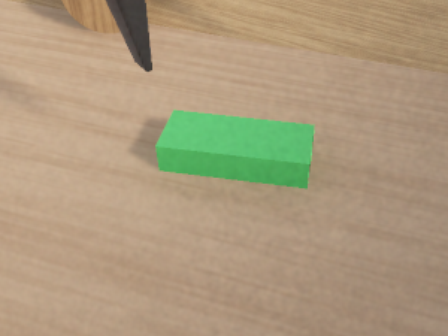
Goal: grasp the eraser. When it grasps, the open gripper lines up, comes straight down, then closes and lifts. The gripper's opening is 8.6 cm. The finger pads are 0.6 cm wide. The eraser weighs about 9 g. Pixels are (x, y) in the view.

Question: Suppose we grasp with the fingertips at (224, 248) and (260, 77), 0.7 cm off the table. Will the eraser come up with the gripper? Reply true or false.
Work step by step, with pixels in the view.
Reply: Way in: clear.
The fingers overlap it by 0.4 cm from their tips.
Width at the pads: 2.0 cm
Once gripped, the pads press on it head-on.
Weight: about 9 g
Center of mass: (237, 147), 0.3 cm horizontally from the middle of where it's gripped
The pads can hold that.
Answer: true
